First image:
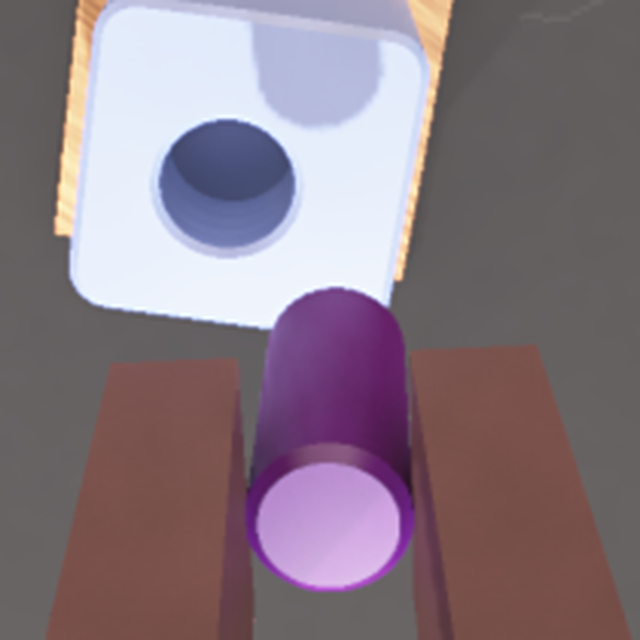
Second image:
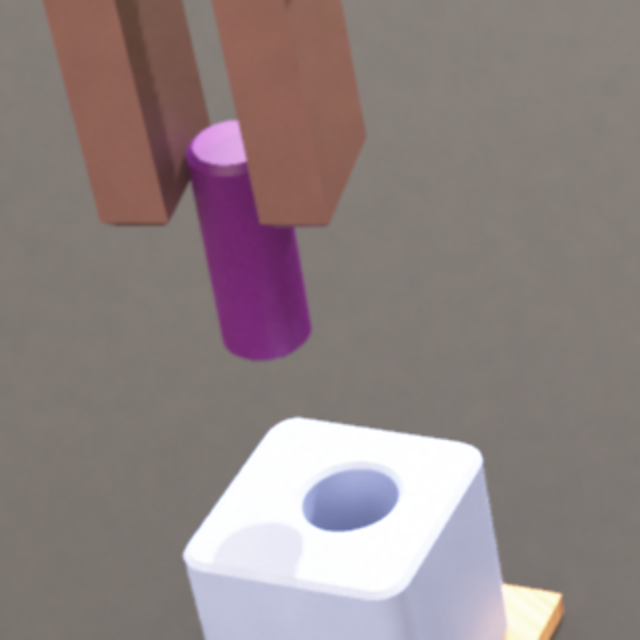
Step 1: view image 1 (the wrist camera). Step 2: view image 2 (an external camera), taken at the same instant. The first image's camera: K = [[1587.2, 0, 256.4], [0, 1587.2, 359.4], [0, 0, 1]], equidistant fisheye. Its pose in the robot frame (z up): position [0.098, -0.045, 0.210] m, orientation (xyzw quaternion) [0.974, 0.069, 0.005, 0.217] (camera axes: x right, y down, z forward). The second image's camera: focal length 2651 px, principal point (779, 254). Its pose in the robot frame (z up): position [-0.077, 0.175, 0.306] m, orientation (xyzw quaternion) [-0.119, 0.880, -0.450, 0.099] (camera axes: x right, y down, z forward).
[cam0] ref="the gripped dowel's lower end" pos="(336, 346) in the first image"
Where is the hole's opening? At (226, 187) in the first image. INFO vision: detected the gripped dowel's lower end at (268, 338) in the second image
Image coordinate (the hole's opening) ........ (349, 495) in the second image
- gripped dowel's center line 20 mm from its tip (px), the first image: (332, 434)
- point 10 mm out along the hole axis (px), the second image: (338, 446)
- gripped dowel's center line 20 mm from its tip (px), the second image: (248, 234)
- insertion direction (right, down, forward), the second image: [0.07, 0.81, 0.58]
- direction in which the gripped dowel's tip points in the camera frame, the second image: [0.03, 0.80, 0.60]
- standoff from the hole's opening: 23.6 mm
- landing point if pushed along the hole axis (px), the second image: (294, 455)
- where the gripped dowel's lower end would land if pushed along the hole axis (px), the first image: (331, 260)
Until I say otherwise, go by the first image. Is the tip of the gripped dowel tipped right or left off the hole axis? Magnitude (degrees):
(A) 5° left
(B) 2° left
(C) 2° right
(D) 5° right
C
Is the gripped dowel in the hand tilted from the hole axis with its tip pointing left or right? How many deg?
2° right
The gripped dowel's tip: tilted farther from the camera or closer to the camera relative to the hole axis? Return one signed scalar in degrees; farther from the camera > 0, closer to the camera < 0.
1
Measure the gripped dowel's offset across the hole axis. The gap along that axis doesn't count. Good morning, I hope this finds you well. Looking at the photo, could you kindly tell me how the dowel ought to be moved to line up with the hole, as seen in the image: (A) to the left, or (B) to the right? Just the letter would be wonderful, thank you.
A
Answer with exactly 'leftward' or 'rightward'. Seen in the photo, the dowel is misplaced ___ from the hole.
rightward
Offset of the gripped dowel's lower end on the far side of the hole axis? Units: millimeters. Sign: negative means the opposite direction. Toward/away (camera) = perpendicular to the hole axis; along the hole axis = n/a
8.6
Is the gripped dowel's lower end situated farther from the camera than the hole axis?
yes
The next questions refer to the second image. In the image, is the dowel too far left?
Yes
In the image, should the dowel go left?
No
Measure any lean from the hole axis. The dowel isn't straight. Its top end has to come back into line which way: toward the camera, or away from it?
away
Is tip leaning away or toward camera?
away
